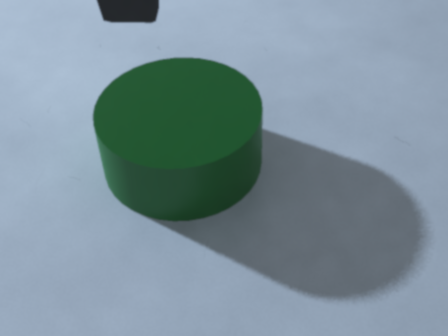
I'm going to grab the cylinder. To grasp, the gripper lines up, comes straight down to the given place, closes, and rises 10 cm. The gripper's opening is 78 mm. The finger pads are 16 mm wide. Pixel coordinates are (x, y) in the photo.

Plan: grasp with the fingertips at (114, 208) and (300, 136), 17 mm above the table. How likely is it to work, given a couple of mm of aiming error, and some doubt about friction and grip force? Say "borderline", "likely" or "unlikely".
borderline
